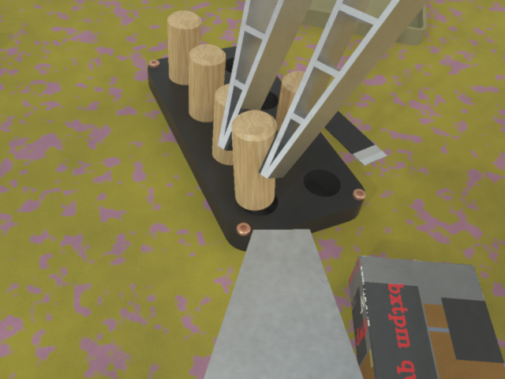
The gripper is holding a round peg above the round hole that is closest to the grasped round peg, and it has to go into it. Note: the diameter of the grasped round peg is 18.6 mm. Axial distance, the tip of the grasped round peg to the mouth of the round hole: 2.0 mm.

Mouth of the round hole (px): [258, 200]
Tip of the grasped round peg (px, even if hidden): [254, 197]
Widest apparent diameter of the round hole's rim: 39 px
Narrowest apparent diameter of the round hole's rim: 29 px
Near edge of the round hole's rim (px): [256, 215]
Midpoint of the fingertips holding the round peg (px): [250, 161]
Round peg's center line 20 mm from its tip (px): [254, 168]
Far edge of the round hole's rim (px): [260, 186]
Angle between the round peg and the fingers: 37°
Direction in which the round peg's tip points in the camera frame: [0.01, 0.65, 0.76]
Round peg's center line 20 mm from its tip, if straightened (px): [259, 167]
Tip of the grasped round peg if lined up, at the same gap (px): [258, 197]
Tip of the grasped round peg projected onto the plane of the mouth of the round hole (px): [254, 200]
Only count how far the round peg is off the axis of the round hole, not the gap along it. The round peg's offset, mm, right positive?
-2.0 mm
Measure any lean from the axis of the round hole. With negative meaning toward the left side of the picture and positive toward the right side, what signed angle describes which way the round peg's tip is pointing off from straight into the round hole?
+6°
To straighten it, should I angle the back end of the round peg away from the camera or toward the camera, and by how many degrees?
Away from the camera, 3 degrees
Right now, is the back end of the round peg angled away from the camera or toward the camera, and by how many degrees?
Toward the camera, 3 degrees
